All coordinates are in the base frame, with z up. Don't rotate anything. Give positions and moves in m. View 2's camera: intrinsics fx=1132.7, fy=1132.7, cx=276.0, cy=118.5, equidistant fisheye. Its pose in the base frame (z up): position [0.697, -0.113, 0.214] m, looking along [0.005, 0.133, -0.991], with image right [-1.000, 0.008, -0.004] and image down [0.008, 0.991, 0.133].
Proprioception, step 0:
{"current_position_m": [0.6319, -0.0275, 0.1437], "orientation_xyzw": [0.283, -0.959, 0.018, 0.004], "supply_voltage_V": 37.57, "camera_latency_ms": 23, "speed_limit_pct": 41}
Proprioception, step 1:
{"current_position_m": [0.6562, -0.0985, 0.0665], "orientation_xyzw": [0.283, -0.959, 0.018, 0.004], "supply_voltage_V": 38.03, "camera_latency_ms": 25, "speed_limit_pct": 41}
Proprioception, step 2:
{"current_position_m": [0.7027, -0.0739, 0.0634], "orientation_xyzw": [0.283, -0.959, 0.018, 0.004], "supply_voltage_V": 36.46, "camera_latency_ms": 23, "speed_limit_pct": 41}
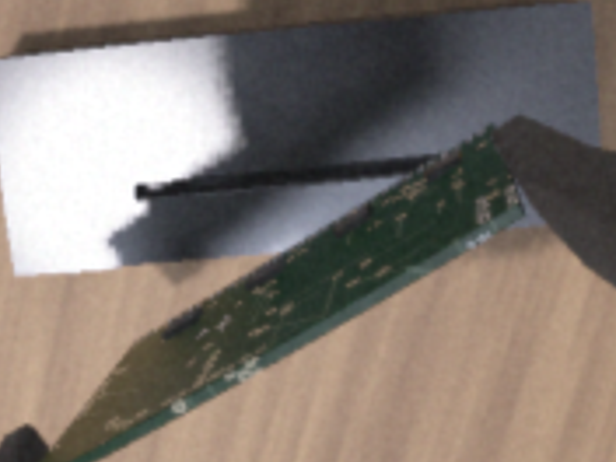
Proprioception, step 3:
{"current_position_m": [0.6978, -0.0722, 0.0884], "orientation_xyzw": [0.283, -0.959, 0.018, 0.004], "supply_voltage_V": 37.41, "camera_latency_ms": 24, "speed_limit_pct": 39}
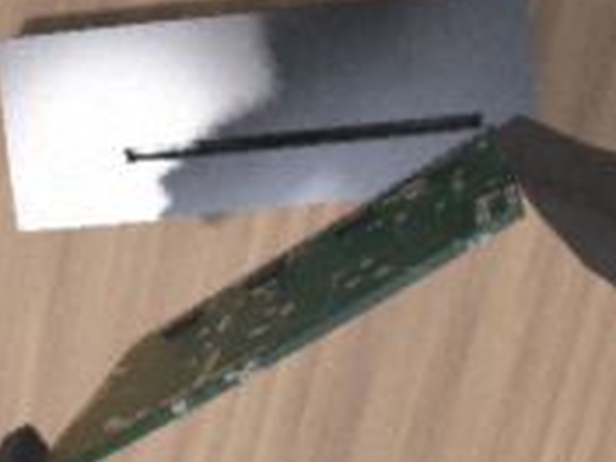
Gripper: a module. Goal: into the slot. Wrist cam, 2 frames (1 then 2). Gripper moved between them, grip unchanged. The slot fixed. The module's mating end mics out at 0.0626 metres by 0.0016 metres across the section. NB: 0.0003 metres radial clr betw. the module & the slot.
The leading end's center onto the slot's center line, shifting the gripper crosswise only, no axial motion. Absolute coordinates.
[0.6981, -0.0814, 0.0884]
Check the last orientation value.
[0.283, -0.959, 0.018, 0.004]
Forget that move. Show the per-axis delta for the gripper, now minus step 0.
[0.0659, -0.0447, -0.0553]
